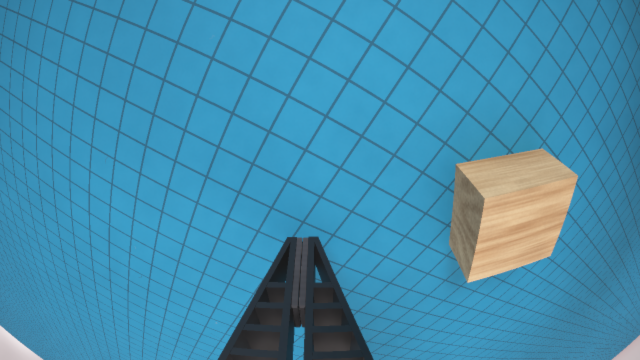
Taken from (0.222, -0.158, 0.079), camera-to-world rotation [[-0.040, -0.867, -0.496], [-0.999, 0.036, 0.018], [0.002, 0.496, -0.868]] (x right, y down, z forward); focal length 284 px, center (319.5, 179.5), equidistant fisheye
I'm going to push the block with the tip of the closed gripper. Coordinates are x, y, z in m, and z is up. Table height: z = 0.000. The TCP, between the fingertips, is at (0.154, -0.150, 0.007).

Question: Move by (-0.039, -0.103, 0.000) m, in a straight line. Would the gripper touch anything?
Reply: No.

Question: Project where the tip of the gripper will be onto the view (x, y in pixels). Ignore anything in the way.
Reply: (514, 286)

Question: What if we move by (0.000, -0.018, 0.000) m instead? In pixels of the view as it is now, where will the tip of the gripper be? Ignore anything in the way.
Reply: (356, 247)

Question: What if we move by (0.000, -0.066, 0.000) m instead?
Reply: (478, 236)

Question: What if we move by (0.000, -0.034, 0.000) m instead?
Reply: (401, 244)

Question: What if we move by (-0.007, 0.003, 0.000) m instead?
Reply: (296, 262)
